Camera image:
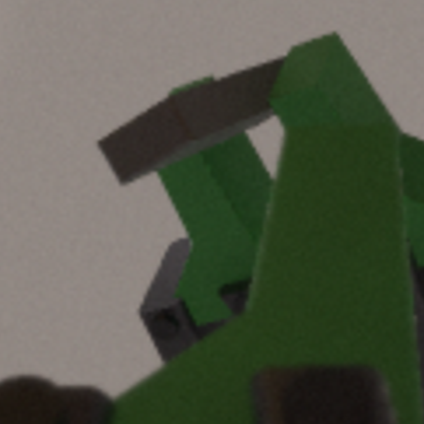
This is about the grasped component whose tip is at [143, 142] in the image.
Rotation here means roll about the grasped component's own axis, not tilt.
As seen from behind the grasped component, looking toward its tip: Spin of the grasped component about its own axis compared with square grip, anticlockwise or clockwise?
clockwise

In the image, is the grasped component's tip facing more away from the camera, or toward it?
toward
